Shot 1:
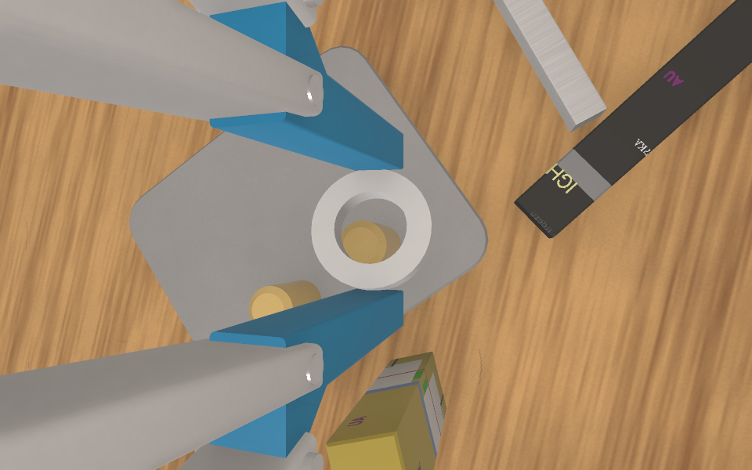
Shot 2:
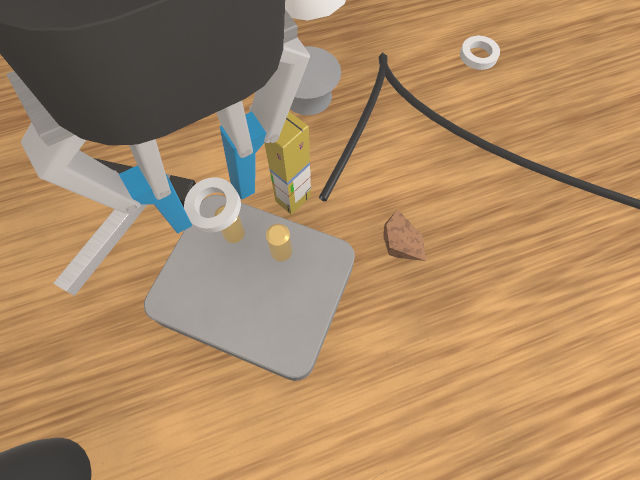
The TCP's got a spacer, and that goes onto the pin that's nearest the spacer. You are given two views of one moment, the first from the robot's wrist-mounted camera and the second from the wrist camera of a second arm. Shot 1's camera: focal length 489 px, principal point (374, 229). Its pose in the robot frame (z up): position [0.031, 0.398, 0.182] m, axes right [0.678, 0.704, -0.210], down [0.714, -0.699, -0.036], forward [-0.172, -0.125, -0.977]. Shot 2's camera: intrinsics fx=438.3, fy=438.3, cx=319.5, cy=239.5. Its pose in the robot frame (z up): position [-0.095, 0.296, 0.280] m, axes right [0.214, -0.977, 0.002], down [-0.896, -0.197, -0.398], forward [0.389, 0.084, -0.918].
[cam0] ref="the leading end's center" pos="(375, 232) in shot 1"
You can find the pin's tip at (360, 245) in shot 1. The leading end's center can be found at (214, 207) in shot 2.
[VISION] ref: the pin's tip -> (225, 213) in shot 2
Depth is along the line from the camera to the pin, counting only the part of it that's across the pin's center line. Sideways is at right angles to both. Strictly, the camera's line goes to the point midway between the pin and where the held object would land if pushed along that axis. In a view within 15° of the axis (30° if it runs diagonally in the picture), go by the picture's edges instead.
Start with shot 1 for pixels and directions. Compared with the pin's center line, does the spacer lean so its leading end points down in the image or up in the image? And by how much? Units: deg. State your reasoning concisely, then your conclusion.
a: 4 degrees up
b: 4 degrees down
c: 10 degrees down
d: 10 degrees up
Leading end at (375, 232)
10 mm back along its center line: (367, 224)
If it were straight, that would be at (366, 231)
The difference has a component of 6.6 px up in the image
At about 3.99 px/mm, that's 6.6 / 3.99 = 1.7 mm
Its tail end leans asin(1.7 / 10) = 10° that way, so its leading end points down in the image
Answer: c

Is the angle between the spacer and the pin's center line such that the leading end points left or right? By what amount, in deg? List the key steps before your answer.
Leading end at (375, 232)
10 mm back along its center line: (367, 224)
If it were straight, that would be at (366, 231)
The difference has a component of 0.5 px right
At about 3.89 px/mm, that's 0.5 / 3.89 = 0.1 mm
Its tail end leans asin(0.1 / 10) = 1° that way, so its leading end points left
Answer: 1 degree left

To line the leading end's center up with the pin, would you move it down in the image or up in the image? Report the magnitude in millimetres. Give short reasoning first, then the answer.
Leading end at (375, 232), pin at (360, 245)
Gap along the axis ≈ 3.9 mm
Pushed straight on, it lands at (378, 232)
Its miss has a component of 12.1 px up in the image
Scale that way ≈ 3.58 px/mm
Offset = 12.1 / 3.58 = 3.4 mm
Answer: 3.4 mm down

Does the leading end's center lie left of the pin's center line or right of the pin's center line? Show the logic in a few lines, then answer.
Leading end at (375, 232), pin at (360, 245)
Gap along the axis ≈ 3.9 mm
Pushed straight on, it lands at (378, 232)
Its miss has a component of 17.5 px right
Scale that way ≈ 3.5 px/mm
Offset = 17.5 / 3.5 = 5.0 mm
Answer: Right
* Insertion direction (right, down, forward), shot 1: [0.21, 0.04, 0.98]
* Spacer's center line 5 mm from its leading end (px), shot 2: (211, 203)
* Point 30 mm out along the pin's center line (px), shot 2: (214, 187)
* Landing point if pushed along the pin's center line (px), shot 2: (216, 210)

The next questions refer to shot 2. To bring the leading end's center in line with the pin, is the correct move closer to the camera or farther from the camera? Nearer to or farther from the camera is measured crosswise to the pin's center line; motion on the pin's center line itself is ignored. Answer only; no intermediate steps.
Closer
